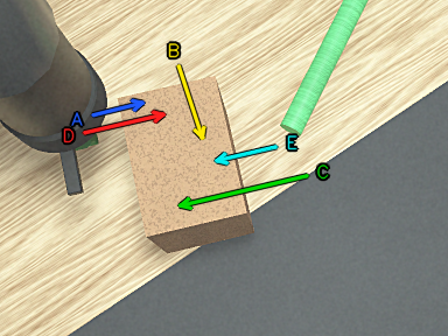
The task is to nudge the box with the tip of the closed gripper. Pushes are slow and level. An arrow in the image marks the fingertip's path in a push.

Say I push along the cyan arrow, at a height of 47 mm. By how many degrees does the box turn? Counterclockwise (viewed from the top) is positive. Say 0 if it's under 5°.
0
